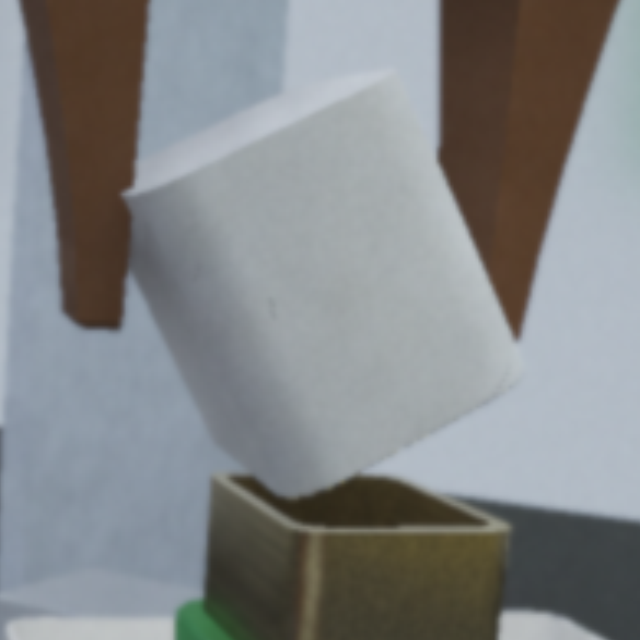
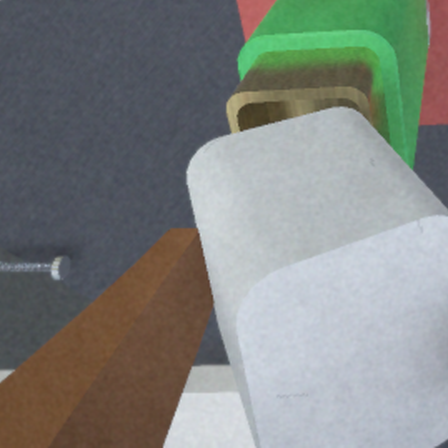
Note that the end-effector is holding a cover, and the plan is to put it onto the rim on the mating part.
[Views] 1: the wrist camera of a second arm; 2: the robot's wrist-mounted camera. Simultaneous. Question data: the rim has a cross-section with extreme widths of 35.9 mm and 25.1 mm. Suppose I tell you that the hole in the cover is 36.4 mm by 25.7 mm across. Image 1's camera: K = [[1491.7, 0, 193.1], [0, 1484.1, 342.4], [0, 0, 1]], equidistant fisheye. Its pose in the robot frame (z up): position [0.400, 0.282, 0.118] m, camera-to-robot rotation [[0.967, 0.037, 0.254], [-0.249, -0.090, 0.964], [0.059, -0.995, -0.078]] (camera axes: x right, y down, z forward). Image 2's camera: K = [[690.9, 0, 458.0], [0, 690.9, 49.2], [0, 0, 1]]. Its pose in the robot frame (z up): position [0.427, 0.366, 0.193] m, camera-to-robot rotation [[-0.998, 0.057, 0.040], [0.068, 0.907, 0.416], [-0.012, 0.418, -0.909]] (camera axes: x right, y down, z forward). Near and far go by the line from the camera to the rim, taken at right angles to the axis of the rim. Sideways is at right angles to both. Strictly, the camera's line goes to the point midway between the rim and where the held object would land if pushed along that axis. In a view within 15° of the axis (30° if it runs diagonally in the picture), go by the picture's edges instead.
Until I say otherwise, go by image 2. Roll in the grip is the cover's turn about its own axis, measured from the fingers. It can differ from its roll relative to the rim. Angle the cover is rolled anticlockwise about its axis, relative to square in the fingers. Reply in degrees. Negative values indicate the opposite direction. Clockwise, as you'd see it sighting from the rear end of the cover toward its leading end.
0.5
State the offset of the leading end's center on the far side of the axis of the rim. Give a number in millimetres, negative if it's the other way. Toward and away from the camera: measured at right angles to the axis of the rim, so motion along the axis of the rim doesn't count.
3
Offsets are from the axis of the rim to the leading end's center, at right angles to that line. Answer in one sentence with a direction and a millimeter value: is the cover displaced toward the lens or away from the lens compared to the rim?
It is displaced 3 mm away from the lens.
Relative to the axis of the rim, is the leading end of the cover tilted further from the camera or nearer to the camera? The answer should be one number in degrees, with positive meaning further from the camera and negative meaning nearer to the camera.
13.8
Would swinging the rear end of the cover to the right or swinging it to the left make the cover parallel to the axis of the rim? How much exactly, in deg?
Left, 26.4 degrees
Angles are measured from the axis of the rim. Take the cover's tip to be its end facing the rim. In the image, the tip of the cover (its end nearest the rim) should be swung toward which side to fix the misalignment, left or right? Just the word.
right
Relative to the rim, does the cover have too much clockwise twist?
Yes.
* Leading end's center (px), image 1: [358, 408]
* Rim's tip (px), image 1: [351, 499]
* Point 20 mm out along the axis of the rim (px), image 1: [364, 323]
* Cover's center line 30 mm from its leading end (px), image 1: [249, 170]
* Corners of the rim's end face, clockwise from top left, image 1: [203, 470], [394, 472], [522, 531], [296, 533]
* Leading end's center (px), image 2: [293, 225]
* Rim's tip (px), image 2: [310, 176]
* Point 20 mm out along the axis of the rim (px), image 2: [283, 250]
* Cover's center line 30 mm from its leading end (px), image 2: [357, 344]
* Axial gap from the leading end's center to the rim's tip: 10 mm
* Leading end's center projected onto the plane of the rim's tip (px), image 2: [306, 190]
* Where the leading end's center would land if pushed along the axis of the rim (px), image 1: [352, 494]
